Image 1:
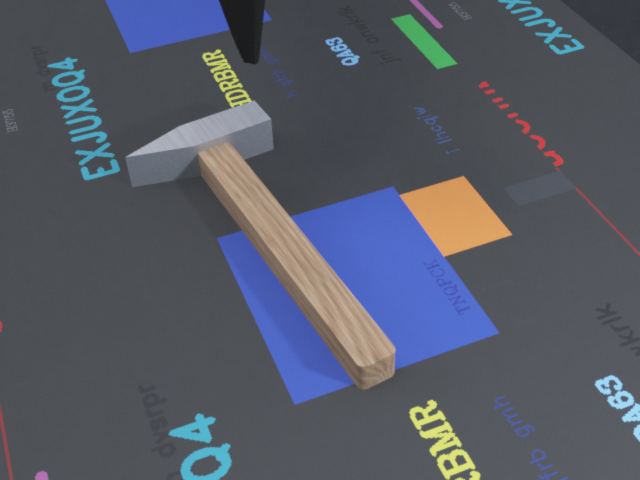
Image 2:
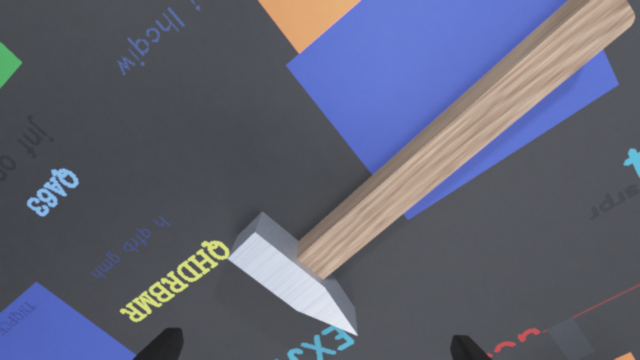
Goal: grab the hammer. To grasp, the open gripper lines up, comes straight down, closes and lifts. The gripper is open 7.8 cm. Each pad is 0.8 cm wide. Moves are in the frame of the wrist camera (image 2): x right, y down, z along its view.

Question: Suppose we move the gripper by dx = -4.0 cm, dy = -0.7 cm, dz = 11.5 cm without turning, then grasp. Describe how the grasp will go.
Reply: A finger hits the hammer on the way in.
